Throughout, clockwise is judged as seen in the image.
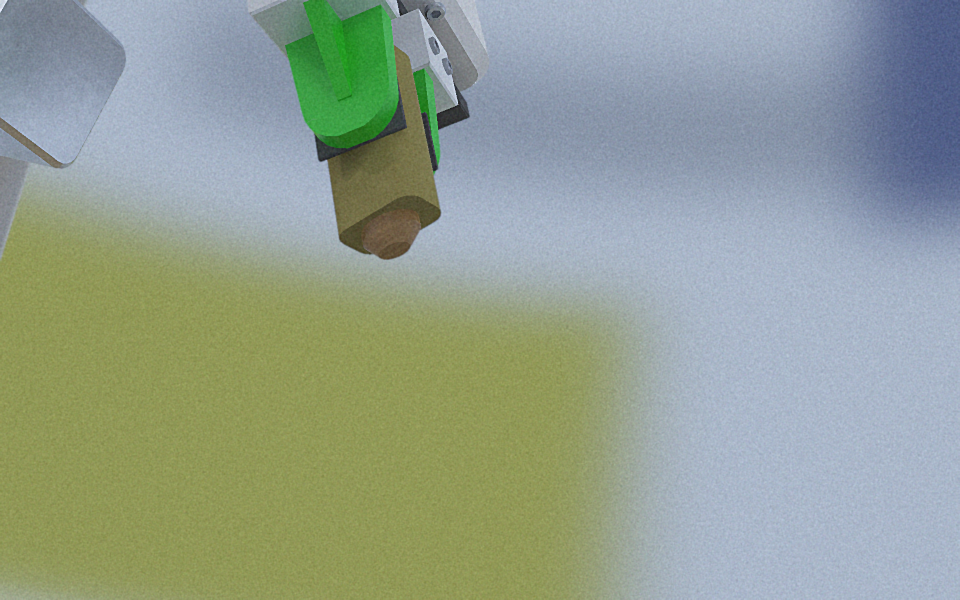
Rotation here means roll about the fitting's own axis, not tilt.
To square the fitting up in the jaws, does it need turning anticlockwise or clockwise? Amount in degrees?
Clockwise, 15.3 deg

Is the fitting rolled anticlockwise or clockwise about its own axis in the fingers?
Anticlockwise
